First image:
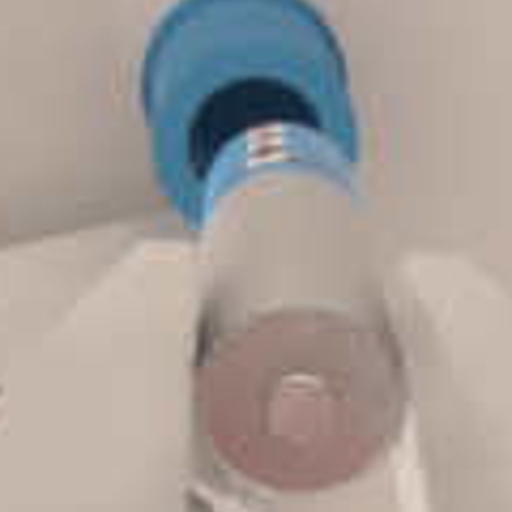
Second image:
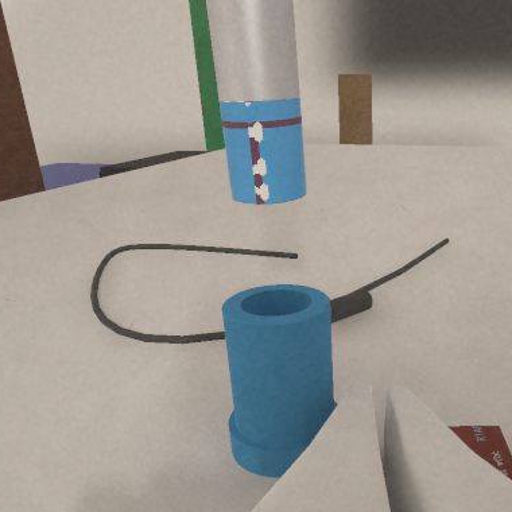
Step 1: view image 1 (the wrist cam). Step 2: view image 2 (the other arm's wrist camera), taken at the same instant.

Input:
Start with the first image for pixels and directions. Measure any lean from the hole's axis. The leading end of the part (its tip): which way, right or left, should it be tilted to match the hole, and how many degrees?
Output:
Left, 2°
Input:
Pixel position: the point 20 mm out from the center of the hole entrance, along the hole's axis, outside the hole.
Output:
x=263, y=184
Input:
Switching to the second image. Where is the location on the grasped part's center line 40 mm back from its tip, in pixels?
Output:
x=250, y=9
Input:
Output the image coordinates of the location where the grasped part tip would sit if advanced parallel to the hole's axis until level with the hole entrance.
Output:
x=277, y=299
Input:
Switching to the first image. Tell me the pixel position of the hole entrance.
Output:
x=256, y=144
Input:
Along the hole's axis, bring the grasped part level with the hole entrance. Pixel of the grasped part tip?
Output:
x=268, y=141
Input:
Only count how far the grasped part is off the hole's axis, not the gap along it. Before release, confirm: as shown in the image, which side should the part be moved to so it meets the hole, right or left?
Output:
Left
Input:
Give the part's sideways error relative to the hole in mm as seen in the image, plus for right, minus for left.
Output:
+1.7 mm
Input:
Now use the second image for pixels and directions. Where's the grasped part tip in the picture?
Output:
x=269, y=196
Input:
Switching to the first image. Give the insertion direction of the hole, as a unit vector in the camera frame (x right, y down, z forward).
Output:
[-0.02, -0.20, 0.98]
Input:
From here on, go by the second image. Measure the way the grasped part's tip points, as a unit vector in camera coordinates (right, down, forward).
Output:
[0.04, 0.90, 0.43]
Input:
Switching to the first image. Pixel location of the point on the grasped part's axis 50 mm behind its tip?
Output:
x=294, y=343
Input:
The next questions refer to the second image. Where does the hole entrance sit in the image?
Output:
x=276, y=302
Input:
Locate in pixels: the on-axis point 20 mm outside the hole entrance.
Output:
x=270, y=227
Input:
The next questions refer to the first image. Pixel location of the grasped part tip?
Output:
x=281, y=196
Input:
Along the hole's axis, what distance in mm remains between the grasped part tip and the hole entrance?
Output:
27.2 mm
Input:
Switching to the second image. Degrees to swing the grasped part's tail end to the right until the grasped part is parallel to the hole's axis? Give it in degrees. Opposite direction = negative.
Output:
1
